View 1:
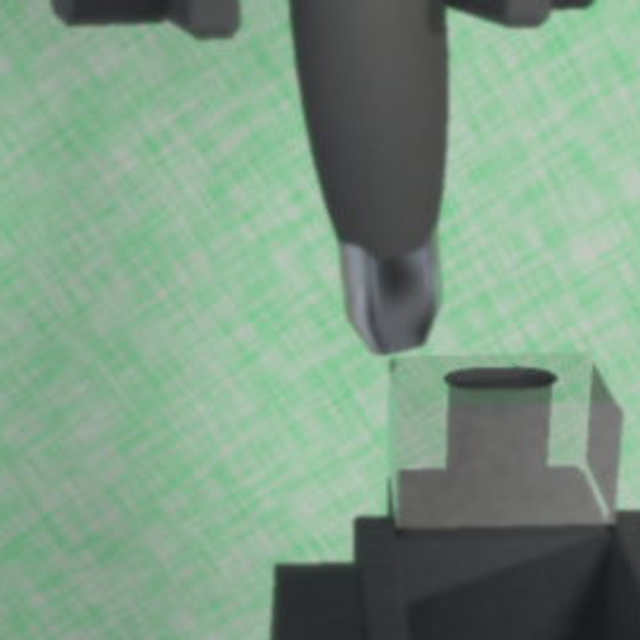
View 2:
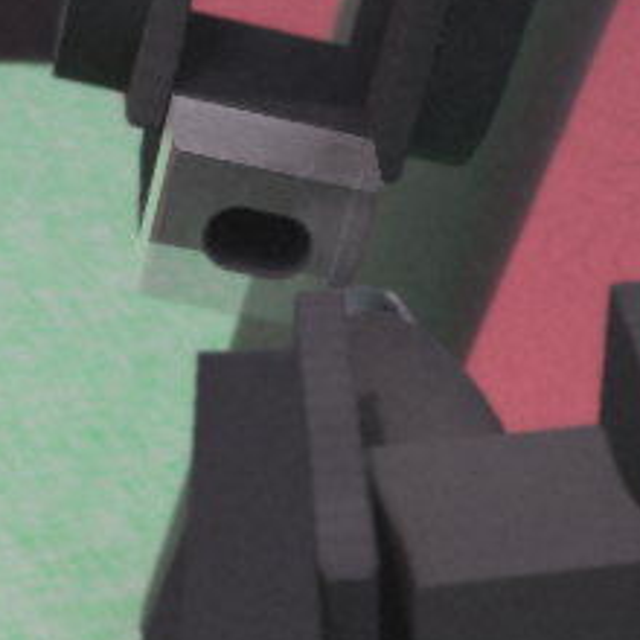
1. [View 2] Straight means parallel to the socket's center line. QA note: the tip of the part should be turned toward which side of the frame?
Right

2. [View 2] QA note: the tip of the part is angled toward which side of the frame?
Left

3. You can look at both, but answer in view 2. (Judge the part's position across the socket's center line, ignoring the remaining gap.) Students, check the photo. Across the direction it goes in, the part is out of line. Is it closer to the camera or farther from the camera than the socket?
Farther

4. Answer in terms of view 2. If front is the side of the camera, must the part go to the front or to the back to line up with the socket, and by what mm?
To the front, 4 mm.

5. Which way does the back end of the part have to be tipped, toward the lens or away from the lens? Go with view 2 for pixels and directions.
Away from the lens

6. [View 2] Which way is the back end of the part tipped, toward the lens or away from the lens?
Toward the lens

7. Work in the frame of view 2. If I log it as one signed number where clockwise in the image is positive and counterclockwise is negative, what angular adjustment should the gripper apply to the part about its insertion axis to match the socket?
15°

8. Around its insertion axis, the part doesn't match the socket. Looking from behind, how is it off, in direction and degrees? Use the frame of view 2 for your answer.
Counter-clockwise by 15°

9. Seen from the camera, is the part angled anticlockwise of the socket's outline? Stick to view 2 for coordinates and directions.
Yes

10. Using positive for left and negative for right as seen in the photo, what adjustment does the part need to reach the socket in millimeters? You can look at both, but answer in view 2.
+5 mm

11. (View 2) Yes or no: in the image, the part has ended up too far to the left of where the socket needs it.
No

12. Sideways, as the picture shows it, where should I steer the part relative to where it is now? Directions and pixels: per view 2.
Further left
